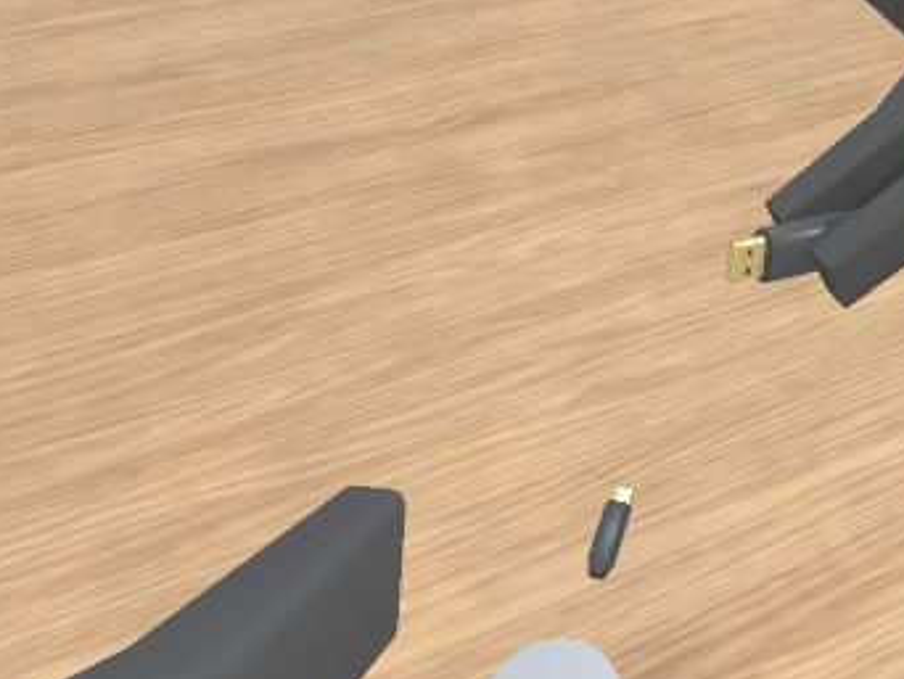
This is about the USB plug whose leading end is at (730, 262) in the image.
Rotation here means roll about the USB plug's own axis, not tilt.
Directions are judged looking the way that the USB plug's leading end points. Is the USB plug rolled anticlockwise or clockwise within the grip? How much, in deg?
15° clockwise
